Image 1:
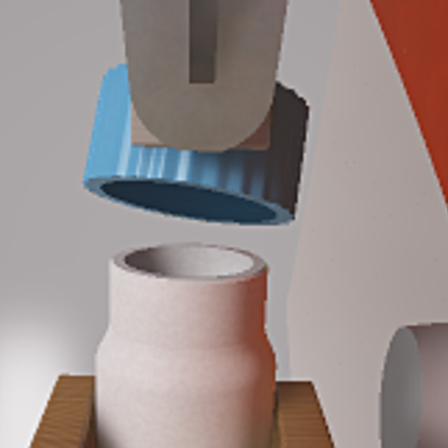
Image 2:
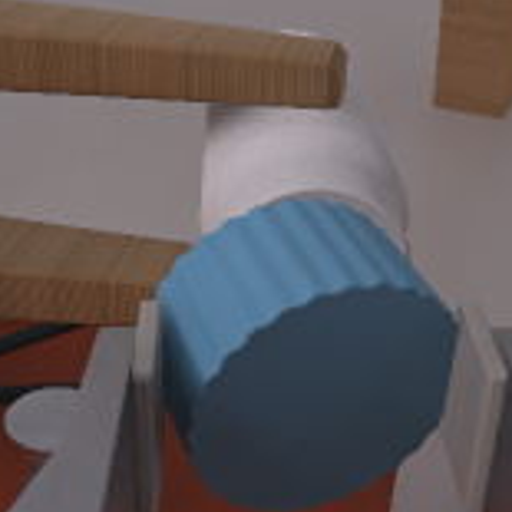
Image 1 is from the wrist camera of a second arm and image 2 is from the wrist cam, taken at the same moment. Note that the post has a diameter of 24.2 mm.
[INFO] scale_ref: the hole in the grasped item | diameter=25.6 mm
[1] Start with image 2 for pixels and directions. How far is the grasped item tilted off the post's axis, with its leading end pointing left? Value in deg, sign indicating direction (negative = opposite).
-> +18
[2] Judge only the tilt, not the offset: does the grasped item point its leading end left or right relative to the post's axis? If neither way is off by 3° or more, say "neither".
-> Left
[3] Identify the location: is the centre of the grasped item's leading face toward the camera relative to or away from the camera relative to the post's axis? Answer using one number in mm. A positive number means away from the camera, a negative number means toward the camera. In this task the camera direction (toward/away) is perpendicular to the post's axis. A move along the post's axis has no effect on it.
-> -1.0
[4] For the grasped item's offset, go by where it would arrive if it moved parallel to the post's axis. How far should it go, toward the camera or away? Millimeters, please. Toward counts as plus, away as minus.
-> -1.0 mm
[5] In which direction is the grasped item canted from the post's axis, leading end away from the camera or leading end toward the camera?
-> Toward
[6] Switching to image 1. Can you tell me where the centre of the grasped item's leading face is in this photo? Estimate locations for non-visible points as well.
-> (188, 203)
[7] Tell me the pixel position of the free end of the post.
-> (188, 260)
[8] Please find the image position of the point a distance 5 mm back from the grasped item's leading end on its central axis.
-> (193, 169)
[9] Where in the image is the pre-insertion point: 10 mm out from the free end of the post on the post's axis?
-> (190, 195)
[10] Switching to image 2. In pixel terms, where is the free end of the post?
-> (314, 277)
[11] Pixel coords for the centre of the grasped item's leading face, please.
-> (275, 315)
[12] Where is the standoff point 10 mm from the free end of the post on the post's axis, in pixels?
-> (320, 319)
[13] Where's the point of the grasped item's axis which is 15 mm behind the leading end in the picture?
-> (328, 401)
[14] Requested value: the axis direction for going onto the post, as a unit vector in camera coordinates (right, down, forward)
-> [0.00, -0.35, 0.94]
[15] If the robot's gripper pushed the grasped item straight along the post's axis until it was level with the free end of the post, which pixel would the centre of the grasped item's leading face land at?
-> (272, 275)
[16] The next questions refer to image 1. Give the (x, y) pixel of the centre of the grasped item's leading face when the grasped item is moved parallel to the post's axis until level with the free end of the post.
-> (186, 268)
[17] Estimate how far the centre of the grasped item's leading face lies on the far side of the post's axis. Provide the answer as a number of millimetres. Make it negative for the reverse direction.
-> -5.1
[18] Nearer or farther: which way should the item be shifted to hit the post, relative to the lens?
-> Farther
